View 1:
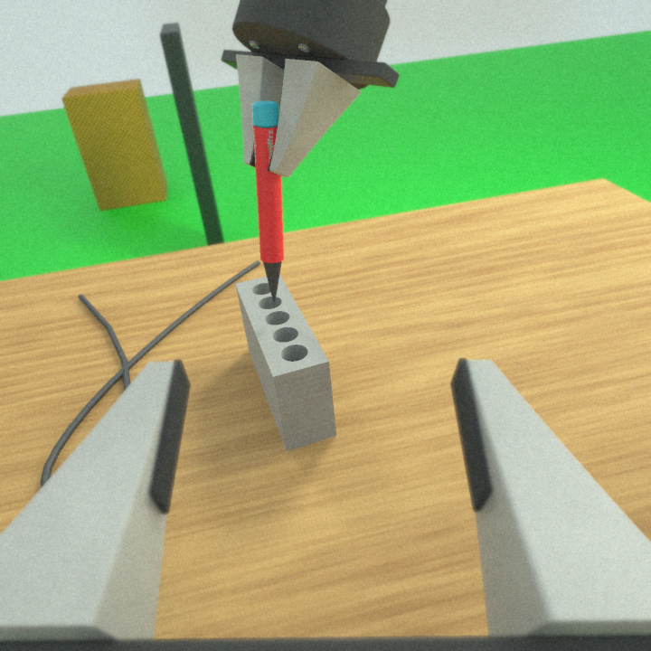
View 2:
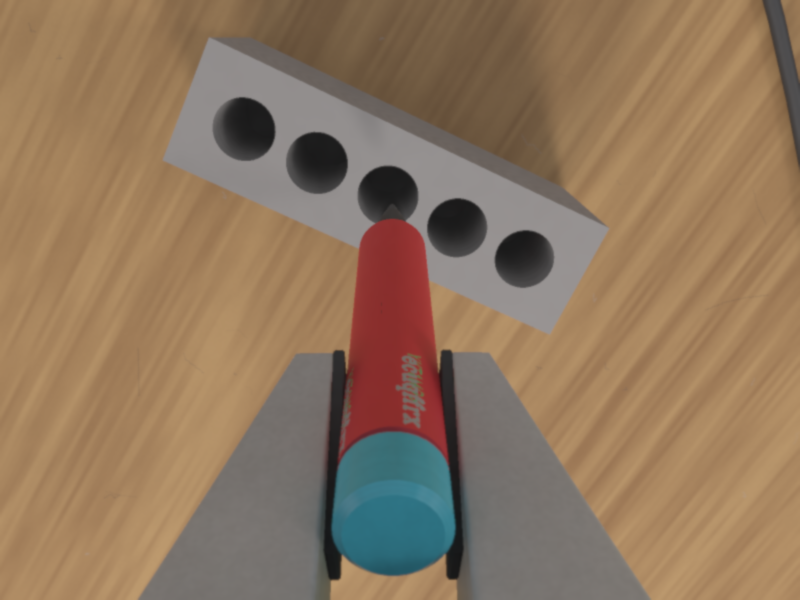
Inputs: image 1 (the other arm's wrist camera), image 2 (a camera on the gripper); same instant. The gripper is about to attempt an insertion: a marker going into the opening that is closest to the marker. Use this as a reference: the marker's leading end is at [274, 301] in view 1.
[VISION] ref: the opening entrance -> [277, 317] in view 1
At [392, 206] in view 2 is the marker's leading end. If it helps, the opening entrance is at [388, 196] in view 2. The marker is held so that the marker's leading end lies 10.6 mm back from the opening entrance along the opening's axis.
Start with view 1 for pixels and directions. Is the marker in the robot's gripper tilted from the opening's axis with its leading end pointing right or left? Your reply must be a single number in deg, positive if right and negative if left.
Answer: -6
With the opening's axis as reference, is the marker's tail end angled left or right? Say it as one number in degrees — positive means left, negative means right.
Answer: -6
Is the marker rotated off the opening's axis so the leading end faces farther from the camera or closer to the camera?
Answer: Closer
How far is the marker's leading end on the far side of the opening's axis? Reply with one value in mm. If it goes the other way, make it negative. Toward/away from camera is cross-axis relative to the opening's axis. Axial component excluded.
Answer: +0.9
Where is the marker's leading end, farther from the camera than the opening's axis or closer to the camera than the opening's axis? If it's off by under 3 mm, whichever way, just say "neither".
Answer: neither
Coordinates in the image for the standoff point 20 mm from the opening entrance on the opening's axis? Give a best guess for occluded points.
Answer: [272, 287]
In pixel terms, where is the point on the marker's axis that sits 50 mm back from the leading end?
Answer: [270, 212]
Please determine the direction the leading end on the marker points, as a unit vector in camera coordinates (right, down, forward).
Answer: [-0.01, 0.87, 0.50]
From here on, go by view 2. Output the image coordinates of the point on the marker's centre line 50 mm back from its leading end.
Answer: [392, 310]
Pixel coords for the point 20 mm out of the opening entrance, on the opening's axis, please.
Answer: [387, 214]
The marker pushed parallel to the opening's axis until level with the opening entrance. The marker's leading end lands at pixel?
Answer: [392, 197]
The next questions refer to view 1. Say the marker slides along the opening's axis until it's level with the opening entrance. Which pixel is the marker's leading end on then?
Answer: [276, 317]
